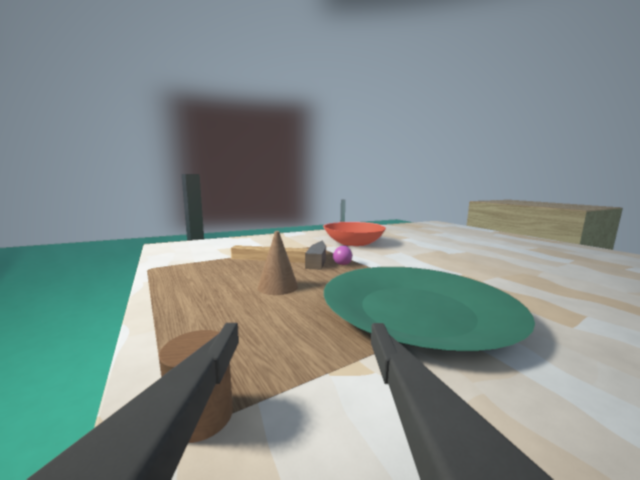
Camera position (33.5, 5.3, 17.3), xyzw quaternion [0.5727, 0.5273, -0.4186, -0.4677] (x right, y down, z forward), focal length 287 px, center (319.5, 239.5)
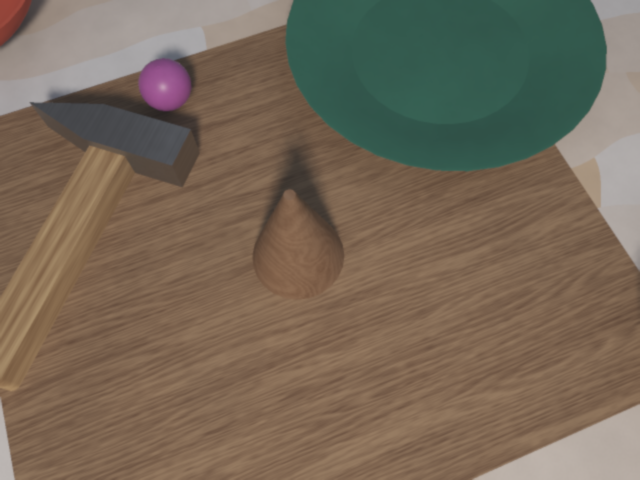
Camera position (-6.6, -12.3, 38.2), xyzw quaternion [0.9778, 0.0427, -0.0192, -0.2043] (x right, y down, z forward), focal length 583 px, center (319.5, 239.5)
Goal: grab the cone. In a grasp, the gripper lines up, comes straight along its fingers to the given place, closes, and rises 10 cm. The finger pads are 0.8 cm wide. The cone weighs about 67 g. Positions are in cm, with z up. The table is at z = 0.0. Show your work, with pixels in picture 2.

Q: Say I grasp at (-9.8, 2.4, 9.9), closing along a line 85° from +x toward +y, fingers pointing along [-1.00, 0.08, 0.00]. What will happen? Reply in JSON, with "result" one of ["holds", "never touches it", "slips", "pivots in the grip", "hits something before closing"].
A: Open fingertips: (285, 248) and (307, 146)
Their height above the table: 9.9 cm
Way in: clear.
Between the pads: nothing. They close 1.1 cm to the side of it.
Answer: {"result": "never touches it"}
